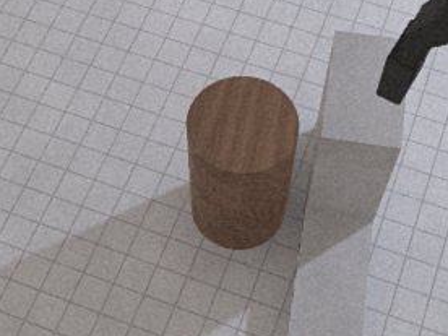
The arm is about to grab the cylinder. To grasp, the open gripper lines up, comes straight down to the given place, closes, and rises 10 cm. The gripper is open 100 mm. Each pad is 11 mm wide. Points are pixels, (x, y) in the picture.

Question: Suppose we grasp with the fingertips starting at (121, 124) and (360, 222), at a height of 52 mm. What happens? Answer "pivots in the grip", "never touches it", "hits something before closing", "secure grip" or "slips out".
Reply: secure grip
